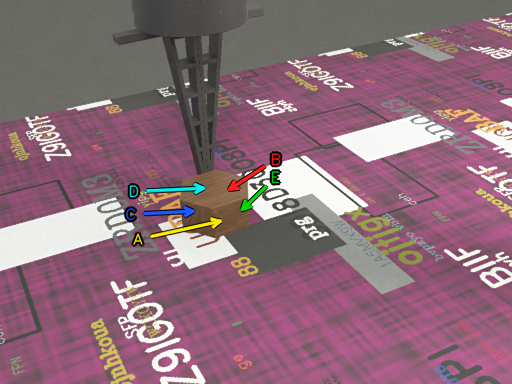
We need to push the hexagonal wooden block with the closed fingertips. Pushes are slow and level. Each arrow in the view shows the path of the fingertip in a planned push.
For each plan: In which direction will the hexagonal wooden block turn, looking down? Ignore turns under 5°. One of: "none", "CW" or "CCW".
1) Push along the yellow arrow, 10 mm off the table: CCW
